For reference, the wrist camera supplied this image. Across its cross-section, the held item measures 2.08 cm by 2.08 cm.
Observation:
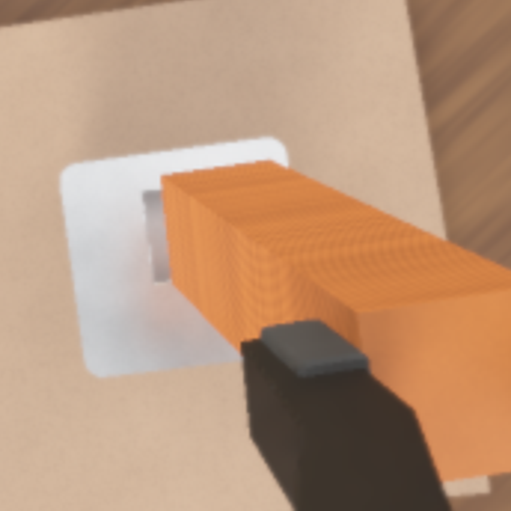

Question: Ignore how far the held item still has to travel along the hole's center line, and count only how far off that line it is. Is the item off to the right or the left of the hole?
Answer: It's off to the left.
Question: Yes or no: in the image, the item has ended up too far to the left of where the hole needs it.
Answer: Yes
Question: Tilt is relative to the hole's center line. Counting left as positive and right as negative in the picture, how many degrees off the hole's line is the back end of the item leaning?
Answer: -10°
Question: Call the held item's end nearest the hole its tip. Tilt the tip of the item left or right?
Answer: Right
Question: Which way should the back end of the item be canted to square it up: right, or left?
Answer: It should be canted left.
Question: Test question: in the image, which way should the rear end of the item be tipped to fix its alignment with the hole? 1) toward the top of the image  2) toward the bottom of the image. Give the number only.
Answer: 1
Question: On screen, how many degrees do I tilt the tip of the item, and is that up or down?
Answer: 14°, down
